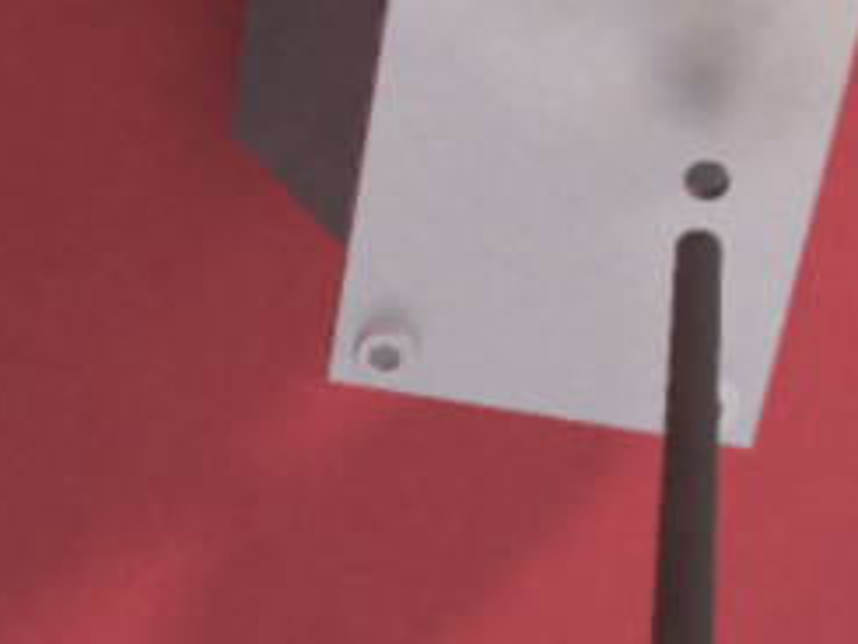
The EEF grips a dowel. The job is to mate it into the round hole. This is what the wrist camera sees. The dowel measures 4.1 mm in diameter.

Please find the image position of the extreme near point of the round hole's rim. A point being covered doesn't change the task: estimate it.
(706, 160)
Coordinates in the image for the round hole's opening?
(706, 180)
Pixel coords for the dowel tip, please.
(698, 247)
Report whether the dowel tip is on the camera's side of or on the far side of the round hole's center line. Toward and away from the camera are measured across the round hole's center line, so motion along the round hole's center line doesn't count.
Camera's side
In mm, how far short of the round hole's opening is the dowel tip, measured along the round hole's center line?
12 mm
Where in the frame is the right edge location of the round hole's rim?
(730, 180)
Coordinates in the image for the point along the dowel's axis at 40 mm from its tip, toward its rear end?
(682, 633)
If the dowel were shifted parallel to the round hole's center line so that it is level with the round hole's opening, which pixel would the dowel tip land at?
(696, 166)
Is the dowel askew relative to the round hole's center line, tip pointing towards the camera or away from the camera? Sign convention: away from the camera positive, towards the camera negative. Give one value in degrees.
-1.3
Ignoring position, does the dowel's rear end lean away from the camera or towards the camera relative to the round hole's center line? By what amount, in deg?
Away, 1.3°
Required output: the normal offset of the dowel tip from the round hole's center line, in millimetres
2 mm
